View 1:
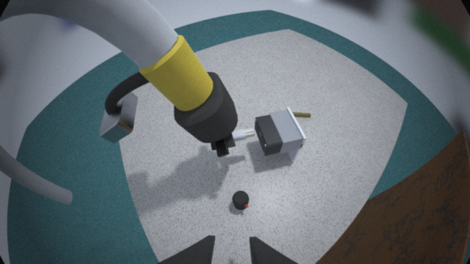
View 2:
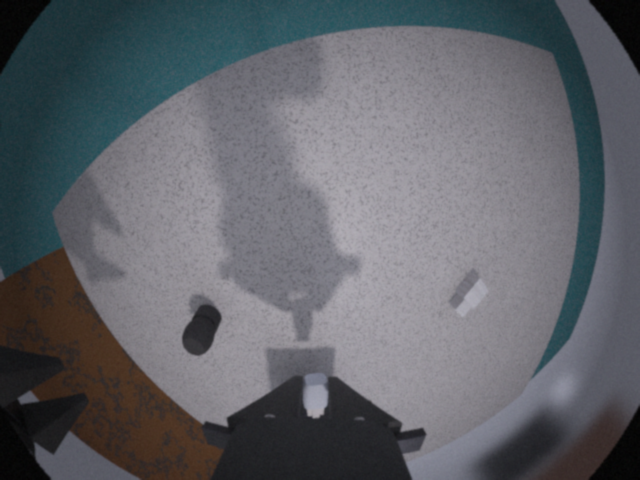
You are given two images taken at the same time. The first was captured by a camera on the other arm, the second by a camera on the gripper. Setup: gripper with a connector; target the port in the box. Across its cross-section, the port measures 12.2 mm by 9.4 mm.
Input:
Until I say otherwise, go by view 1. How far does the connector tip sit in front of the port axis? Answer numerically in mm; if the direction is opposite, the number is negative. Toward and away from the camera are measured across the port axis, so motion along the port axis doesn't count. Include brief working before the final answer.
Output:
View 1: tip at (253, 132), port at (260, 133)
View 2: tip at (314, 411), port at (311, 413)
Let g be the gap along the axis, d the offset away from view 1's camera, and s the offset downward in view 1
s ≈ -4.7 mm
In view 1 it looks 9.7 mm out along the axis: 0.97 g + 0.24 d = 9.7
In view 2 it looks 1.1 mm out along the axis: 0.48 g + 0.76 d + 0.44 s = 1.1
Solving: g = 10.6 mm, d = -2.5 mm
Final answer: 2.5
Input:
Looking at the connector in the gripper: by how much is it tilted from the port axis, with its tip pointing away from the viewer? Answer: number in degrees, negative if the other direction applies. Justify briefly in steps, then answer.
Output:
If it were straight, the connector would be seen about 78° from end-on
It's seen about 78° from end-on
Its tail end leans 78 - 78 = 0°
Final answer: 0
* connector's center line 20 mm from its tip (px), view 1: (241, 134)
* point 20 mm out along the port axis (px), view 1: (248, 136)
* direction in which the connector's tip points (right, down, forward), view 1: [0.98, -0.20, 0.09]
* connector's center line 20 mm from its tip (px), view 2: (315, 398)
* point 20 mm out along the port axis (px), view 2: (311, 401)
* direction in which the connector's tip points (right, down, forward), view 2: [-0.02, 0.96, 0.29]
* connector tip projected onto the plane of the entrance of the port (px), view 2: (314, 417)
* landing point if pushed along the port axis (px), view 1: (260, 130)
